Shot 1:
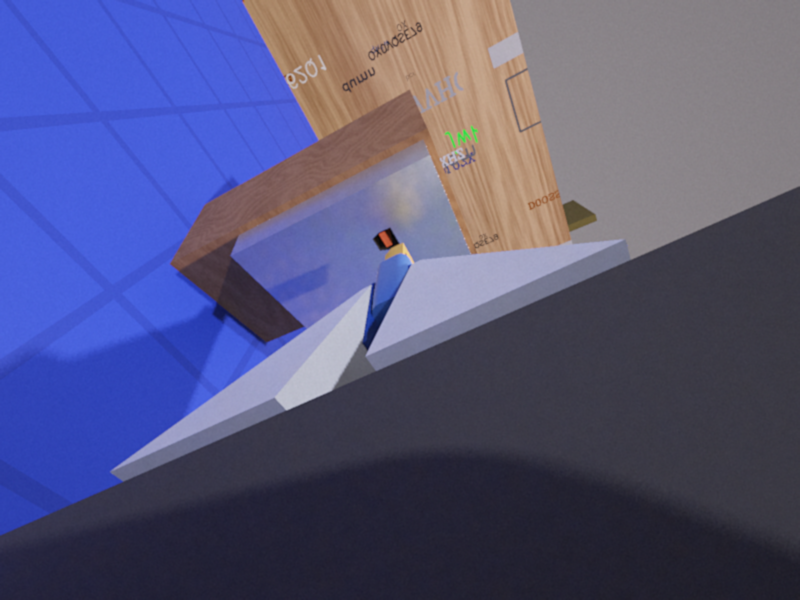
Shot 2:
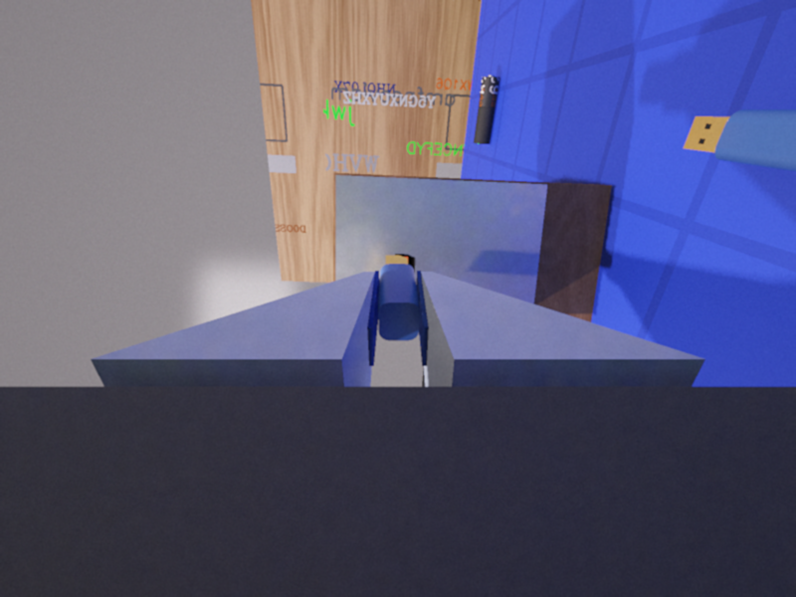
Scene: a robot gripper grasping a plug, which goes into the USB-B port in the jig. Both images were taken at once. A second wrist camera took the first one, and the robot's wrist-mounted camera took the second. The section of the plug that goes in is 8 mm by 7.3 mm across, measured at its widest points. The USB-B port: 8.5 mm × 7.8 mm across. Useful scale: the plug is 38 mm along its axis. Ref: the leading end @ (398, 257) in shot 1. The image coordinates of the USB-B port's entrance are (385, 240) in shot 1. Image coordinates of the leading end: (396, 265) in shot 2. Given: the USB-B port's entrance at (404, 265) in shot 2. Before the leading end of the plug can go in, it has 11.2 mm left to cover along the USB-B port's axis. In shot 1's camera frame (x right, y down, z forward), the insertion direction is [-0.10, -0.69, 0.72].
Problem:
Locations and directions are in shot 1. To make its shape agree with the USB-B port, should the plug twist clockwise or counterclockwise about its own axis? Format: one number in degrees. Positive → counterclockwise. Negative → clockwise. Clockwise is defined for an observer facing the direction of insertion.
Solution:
-2
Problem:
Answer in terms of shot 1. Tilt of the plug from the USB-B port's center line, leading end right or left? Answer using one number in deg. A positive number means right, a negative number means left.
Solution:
5
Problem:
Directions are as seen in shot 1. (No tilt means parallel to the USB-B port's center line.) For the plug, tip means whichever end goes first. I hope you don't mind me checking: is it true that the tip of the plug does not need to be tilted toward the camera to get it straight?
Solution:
No
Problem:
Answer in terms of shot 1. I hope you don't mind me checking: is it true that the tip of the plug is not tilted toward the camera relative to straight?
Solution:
Yes
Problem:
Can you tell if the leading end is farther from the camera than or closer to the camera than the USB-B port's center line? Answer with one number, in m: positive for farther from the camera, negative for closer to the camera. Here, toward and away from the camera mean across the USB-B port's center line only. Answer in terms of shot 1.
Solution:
-0.0004
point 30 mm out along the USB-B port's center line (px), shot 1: (392, 297)
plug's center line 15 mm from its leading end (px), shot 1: (398, 276)
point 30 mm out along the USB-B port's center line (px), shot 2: (410, 276)
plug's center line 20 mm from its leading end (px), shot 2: (397, 291)
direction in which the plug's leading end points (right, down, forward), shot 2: [-0.02, -0.45, 0.89]
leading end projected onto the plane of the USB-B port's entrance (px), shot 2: (395, 262)
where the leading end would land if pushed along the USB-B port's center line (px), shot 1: (395, 238)
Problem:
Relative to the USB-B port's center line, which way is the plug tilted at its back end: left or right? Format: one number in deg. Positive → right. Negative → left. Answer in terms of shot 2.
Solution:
-1
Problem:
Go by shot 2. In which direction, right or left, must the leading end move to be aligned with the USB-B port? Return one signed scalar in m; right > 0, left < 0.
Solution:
0.0036
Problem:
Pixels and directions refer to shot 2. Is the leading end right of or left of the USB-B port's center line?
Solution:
left
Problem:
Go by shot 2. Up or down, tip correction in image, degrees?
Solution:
Down 15°
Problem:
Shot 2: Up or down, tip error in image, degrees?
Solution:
Up 15°
